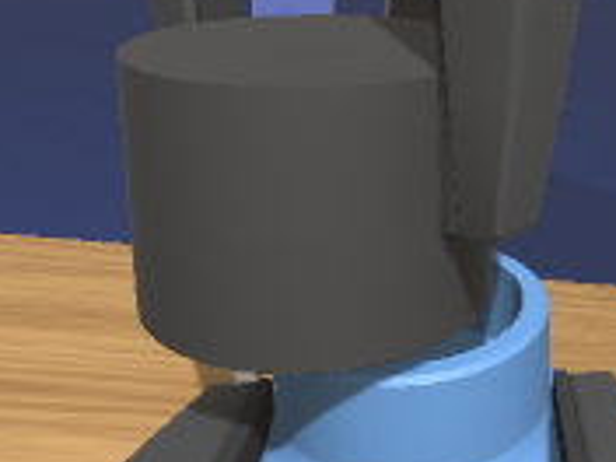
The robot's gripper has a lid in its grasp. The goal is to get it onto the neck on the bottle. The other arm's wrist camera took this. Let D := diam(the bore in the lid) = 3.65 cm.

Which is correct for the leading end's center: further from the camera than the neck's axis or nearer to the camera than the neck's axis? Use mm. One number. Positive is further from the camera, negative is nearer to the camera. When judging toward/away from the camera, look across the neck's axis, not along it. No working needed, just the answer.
-0.1
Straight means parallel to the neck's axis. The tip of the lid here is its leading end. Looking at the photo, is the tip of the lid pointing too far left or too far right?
It's pointing too far left.
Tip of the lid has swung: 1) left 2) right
1
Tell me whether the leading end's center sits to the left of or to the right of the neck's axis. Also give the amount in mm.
left, 10.7 mm
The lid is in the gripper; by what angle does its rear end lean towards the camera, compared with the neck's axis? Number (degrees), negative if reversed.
-3
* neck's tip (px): (409, 299)
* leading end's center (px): (319, 286)
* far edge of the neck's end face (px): (400, 241)
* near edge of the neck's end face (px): (421, 375)
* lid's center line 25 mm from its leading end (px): (314, 85)
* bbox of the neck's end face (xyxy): [272, 240, 543, 376]
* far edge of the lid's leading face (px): (321, 223)
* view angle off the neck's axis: 61°
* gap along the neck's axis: 3.0 mm
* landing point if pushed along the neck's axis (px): (321, 308)
